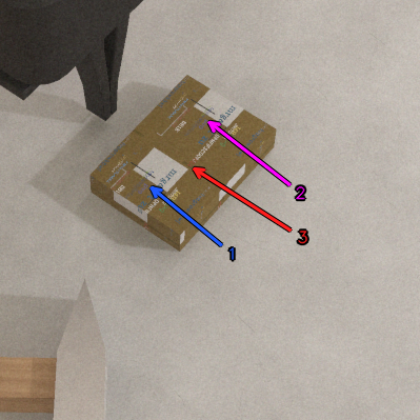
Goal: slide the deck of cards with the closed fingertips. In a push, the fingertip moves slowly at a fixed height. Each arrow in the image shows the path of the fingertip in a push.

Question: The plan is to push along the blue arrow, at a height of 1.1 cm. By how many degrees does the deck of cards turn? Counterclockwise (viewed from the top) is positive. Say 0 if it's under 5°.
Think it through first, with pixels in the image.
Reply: The push goes from (220, 244) to (152, 188).
In the image, it goes mostly left.
The center of mass is at (183, 160).
The push's line passes below the center of mass.
Pushing left, below the center of mass, turns it clockwise.
Answer: -31
